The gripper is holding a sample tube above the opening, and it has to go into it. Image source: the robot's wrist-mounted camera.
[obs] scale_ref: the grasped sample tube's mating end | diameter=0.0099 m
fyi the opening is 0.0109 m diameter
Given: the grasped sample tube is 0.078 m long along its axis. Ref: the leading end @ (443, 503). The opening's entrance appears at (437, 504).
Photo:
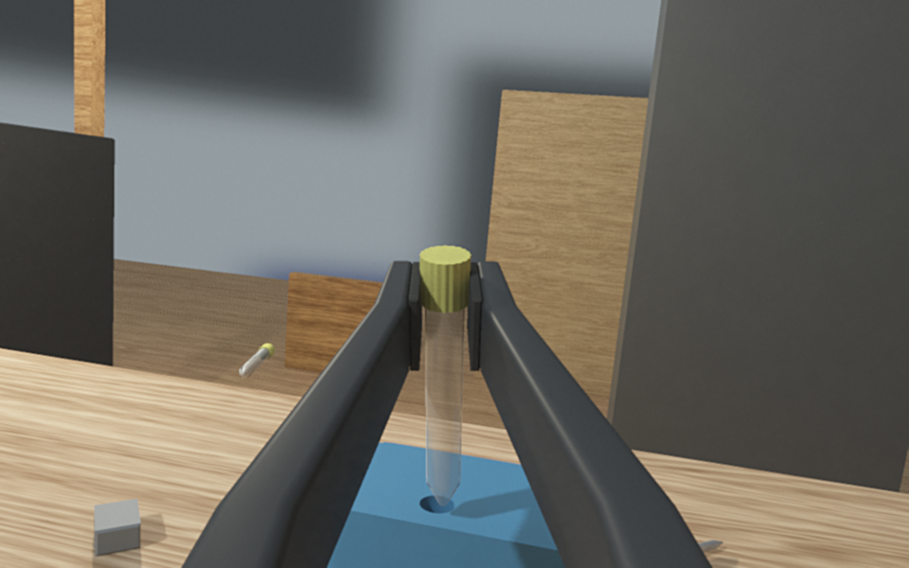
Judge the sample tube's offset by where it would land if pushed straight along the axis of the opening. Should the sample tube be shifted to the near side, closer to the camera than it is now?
No

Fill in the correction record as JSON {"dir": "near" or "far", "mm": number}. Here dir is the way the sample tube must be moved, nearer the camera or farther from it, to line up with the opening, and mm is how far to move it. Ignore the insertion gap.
{"dir": "far", "mm": 8}

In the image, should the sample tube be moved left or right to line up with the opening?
Left

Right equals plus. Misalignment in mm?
2 mm

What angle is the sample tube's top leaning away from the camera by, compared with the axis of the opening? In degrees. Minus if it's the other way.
-16

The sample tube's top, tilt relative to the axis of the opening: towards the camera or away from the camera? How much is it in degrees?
towards, 16°

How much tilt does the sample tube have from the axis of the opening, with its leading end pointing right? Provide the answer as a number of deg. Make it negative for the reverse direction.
4

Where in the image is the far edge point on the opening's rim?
(438, 495)

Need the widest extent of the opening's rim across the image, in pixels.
36 px

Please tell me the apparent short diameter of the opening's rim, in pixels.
18 px

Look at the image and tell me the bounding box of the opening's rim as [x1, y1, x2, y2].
[419, 495, 454, 513]

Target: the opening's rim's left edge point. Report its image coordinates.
(419, 502)

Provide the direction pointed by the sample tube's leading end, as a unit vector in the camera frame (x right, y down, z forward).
[-0.01, 0.91, 0.41]

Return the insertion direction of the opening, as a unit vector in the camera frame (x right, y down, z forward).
[-0.09, 0.99, 0.15]

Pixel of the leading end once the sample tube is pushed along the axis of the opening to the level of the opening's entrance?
(442, 517)

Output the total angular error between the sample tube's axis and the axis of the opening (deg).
17°
